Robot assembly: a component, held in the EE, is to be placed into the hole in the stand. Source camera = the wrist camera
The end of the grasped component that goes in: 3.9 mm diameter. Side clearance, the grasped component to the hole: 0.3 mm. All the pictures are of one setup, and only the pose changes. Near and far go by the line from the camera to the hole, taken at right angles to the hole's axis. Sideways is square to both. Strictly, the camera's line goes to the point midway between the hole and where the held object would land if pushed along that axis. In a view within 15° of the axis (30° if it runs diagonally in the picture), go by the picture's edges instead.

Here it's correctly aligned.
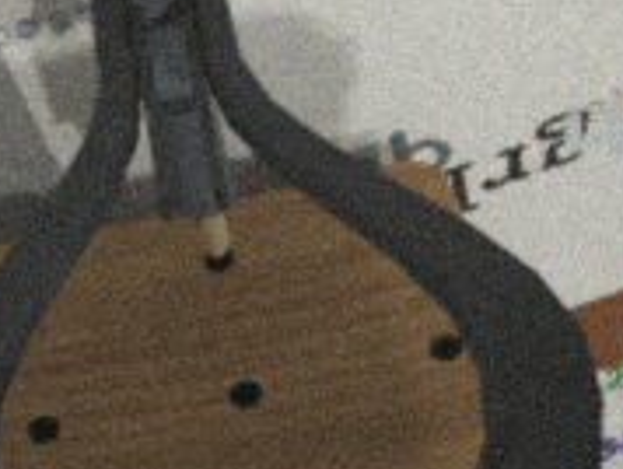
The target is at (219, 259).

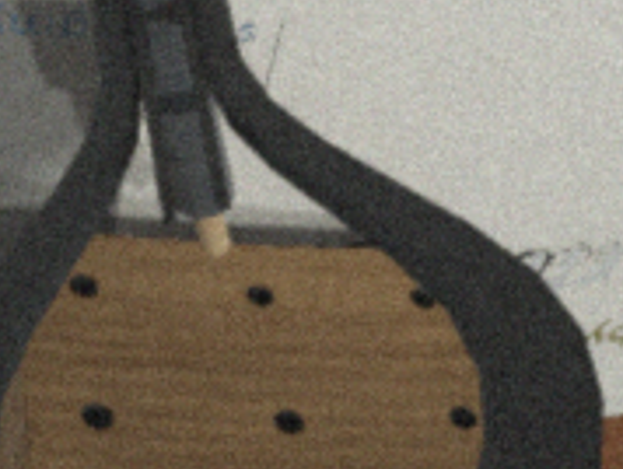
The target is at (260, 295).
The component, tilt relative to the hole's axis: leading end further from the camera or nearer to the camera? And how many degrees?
further, 14°
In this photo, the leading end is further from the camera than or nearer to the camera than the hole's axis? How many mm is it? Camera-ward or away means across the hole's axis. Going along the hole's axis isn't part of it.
nearer, 6 mm

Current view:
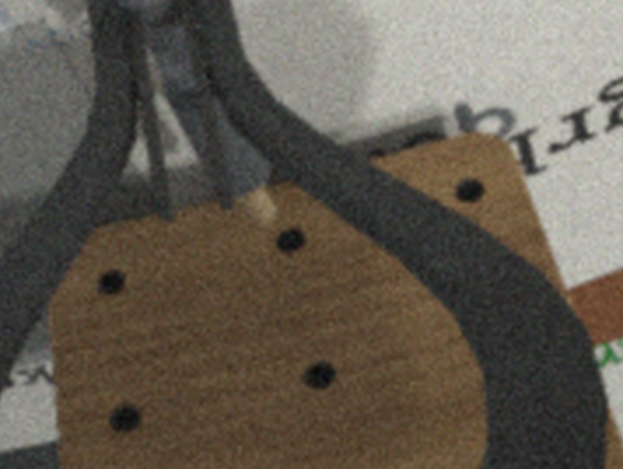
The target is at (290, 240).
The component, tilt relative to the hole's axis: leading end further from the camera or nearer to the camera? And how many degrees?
further, 2°
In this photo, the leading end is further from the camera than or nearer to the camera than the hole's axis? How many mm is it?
further, 2 mm

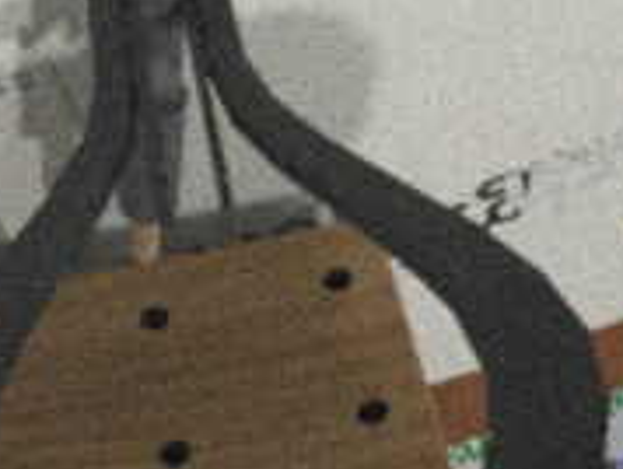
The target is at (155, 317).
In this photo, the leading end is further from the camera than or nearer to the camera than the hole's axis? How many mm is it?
further, 3 mm

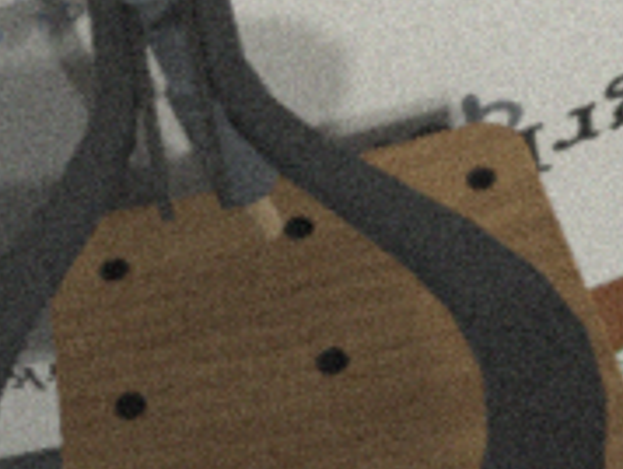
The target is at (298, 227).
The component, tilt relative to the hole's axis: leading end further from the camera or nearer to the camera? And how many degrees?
further, 1°
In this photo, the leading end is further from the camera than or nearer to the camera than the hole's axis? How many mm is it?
0 mm

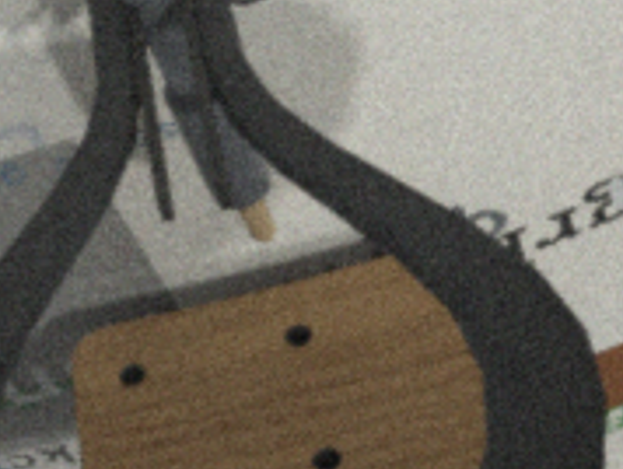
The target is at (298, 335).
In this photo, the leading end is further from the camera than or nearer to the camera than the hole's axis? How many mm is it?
nearer, 1 mm

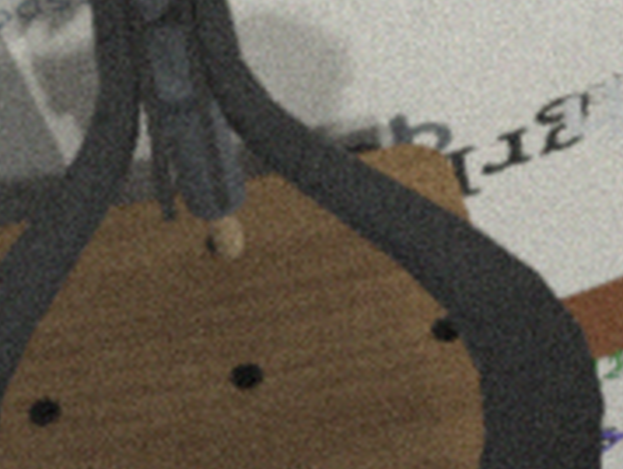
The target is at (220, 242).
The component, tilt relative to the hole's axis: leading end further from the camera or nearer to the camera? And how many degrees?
nearer, 1°
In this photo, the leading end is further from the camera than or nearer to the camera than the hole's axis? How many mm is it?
nearer, 3 mm

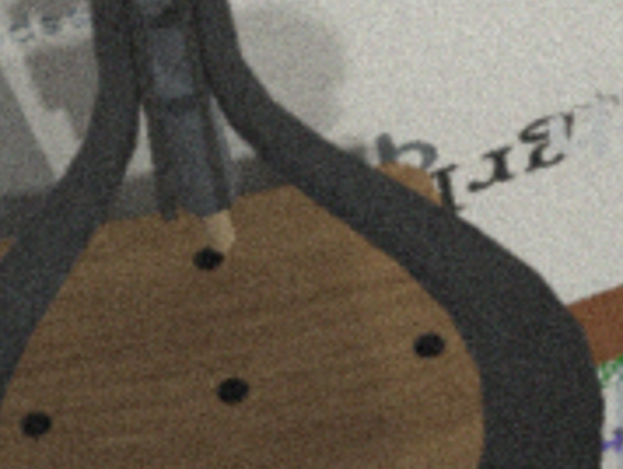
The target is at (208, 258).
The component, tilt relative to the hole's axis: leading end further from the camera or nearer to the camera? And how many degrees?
further, 1°
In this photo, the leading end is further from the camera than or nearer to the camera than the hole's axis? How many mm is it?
nearer, 2 mm
